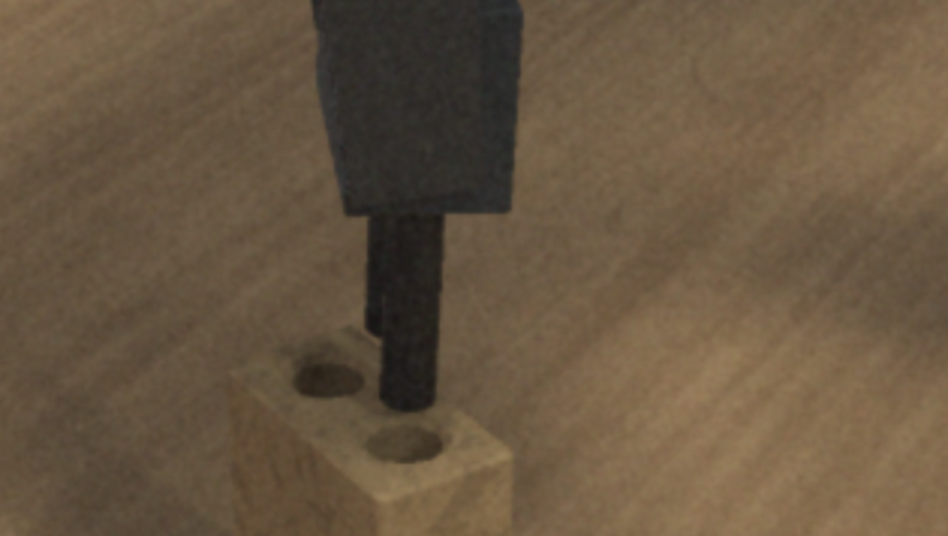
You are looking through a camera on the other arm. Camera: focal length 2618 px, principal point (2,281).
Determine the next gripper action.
Tilt the grasped pin connector's tail end 2° left, pivoting on its bottom. Turn it 26° counterclockwise, as seen from its tail end. Move the grasped pin connector 2.9 mm left and 4.8 mm closer to the camera. Then slide it straight in.
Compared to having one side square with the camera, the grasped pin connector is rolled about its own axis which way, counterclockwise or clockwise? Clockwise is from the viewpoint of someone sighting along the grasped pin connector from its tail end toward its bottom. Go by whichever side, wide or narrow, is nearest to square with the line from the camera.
Counterclockwise
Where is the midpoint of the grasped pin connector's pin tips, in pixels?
(399,361)
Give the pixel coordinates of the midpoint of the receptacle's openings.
(365,405)
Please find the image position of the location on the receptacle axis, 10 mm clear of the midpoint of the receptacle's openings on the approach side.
(363,303)
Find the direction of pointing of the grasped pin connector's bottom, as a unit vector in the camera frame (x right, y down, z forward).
[0.04, 0.88, 0.48]
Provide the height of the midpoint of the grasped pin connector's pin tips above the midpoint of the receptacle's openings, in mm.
1.5
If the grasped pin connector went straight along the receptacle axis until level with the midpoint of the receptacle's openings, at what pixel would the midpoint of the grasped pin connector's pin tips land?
(399,376)
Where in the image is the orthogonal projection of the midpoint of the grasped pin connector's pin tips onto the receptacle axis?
(364,391)
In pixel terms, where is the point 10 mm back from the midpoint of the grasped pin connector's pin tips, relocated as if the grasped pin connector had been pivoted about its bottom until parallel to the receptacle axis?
(398,260)
